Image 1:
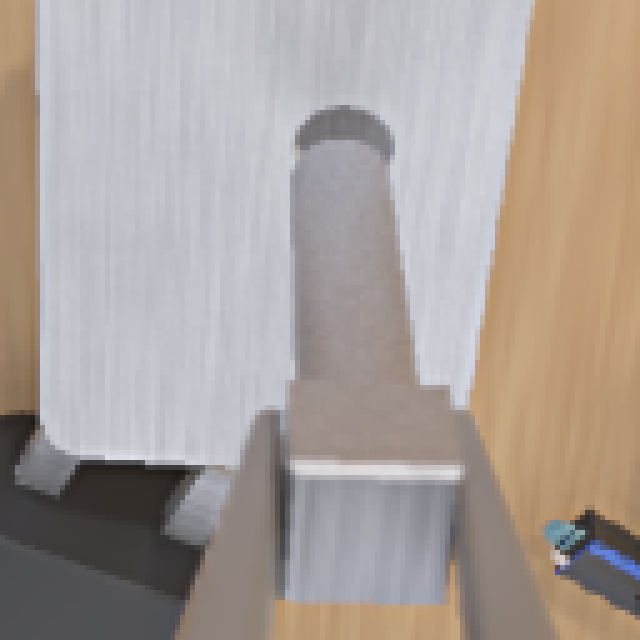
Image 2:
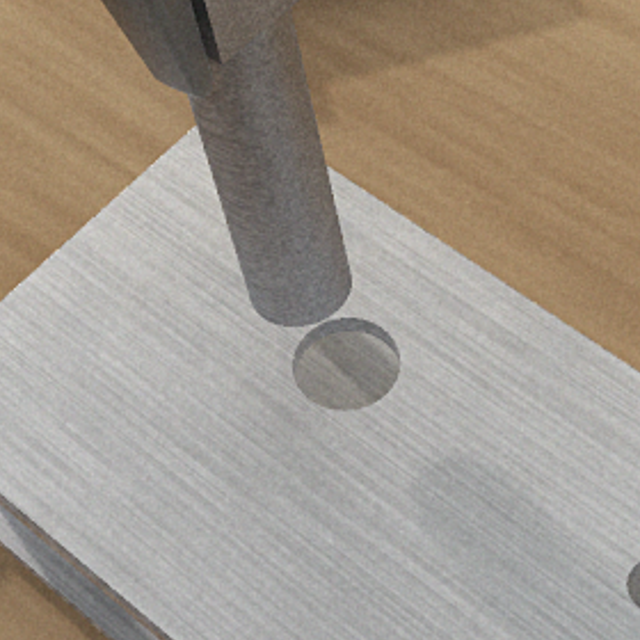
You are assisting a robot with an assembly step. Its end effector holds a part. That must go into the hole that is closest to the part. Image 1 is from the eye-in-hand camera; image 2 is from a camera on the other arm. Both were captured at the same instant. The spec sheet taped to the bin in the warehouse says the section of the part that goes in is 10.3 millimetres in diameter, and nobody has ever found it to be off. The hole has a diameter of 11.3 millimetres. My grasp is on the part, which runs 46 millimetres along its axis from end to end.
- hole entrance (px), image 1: [343, 147]
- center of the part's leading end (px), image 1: [340, 183]
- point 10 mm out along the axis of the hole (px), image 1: [343, 210]
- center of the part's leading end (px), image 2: [300, 286]
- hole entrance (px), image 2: [346, 363]
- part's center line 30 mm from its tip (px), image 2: [239, 58]
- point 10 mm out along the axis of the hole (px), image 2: [339, 311]
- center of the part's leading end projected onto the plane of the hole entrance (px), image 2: [310, 345]
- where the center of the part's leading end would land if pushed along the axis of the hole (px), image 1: [340, 114]
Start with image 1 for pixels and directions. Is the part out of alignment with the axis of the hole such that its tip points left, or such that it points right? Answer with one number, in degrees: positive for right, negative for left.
-3
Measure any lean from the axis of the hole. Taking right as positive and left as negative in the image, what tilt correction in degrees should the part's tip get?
3°
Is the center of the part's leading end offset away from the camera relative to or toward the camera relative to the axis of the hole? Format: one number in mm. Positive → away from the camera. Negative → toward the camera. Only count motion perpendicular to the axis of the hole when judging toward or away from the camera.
-4.4
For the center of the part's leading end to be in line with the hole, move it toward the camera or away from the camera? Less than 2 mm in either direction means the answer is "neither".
away
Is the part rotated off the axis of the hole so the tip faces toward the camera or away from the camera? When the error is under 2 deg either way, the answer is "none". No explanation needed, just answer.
away
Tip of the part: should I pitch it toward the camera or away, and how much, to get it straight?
Toward, 8°
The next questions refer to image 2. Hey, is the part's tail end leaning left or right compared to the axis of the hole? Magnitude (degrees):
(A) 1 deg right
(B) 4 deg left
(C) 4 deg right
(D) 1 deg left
B
